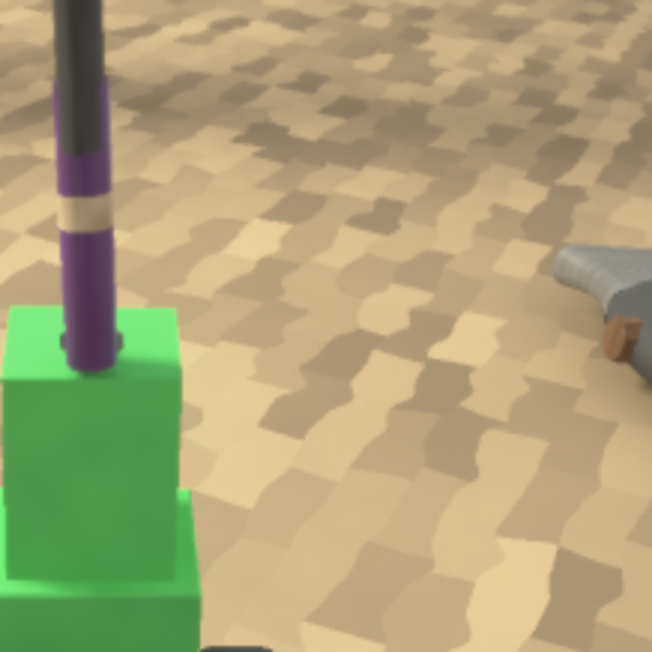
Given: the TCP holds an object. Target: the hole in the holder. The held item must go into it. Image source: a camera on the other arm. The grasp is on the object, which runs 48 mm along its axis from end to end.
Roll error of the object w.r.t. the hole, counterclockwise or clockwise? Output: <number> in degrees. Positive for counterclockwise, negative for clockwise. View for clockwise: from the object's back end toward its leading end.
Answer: -3
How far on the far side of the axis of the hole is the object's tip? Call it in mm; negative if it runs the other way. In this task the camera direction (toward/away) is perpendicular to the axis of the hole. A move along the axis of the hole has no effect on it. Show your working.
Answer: Leading end at [92, 361], hole at [92, 341]
Gap along the axis ≈ 0.3 mm
Pushed straight in, it lands at [91, 366]
Its miss has a component of 25.3 px toward the camera
Scale that way ≈ 6.63 px/mm
Offset = 25.3 / 6.63 = 3.8 mm
=> -3.8
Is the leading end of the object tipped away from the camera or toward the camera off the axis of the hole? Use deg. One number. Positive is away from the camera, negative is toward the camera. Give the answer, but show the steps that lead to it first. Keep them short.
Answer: If it were straight, the object would be seen about 69° from end-on
It's seen about 73° from end-on
Its back end leans 73 - 69 = 4° away from the camera, so its leading end points toward the camera
=> -4
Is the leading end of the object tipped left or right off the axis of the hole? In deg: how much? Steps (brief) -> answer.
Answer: Leading end at [92, 361]
10 mm back along its center line: [84, 168]
If it were straight, that would be at [93, 171]
The difference has a component of 9.4 px left
At about 19.74 px/mm, that's 9.4 / 19.74 = 0.5 mm
Its back end leans asin(0.5 / 10) = 3° that way, so its leading end points right
=> right, 3°
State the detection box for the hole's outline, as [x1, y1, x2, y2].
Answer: [62, 326, 122, 356]
